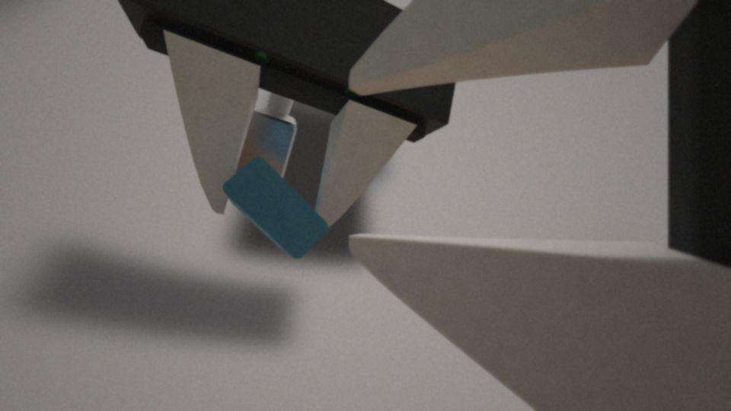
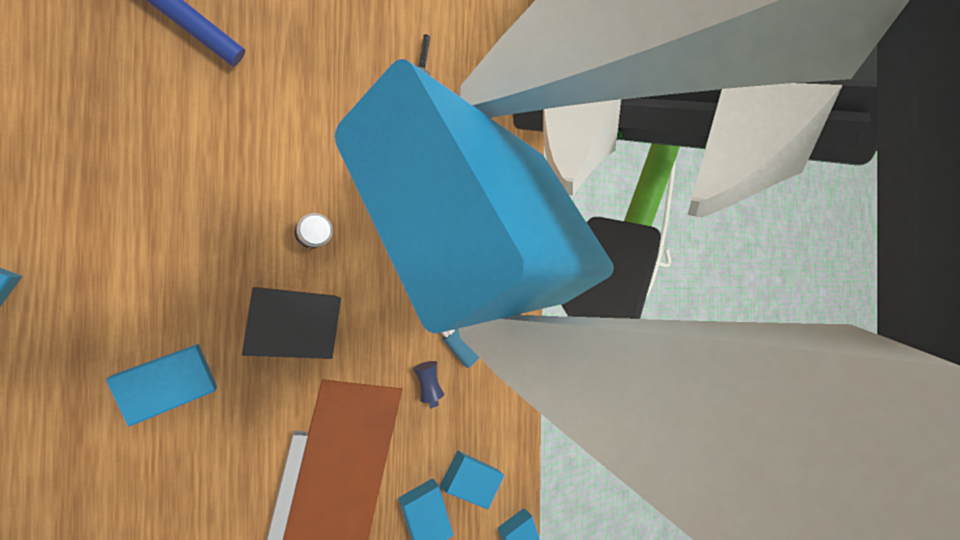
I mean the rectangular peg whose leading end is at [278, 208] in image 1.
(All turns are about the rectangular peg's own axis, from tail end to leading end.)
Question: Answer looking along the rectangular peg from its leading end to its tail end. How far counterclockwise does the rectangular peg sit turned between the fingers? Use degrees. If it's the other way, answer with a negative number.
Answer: -32
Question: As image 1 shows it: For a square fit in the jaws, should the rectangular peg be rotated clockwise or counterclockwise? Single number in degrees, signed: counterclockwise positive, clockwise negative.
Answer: 32
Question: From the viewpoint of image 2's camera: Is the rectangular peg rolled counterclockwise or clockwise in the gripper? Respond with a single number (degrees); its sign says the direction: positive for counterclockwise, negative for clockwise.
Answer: 32
